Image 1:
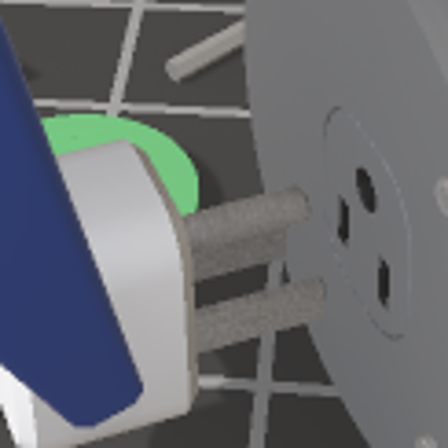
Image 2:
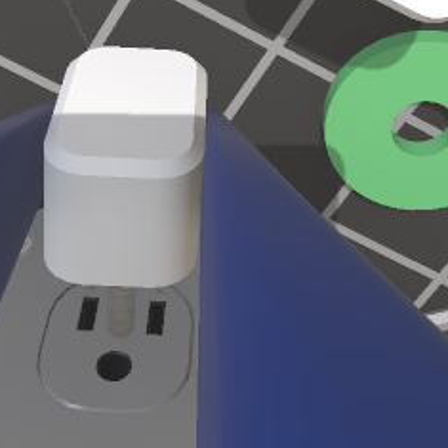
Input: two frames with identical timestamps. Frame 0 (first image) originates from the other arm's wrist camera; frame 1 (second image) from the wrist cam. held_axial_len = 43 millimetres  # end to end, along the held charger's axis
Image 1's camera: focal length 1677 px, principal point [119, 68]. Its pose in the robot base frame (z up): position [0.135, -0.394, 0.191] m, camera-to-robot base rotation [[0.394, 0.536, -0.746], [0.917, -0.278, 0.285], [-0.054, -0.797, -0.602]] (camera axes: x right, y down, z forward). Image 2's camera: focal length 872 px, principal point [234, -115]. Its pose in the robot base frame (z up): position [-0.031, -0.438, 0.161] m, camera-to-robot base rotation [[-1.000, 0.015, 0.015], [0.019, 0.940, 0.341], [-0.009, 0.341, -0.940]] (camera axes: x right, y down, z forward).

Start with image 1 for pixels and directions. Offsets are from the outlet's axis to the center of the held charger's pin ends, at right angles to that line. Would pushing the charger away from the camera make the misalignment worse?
Yes
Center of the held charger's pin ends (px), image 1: [303, 236]
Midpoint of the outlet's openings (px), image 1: [364, 223]
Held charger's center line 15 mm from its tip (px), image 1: [196, 265]
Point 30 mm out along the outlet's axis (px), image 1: [149, 281]
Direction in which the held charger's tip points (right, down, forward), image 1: [0.95, -0.23, 0.22]
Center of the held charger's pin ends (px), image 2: [124, 302]
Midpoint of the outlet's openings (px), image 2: [118, 338]
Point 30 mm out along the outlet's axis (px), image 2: [123, 204]
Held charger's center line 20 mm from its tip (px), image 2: [127, 211]
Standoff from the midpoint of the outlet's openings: 8.3 mm
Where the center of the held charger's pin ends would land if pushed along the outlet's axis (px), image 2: [123, 337]
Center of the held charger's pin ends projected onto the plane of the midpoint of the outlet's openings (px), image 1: [361, 220]
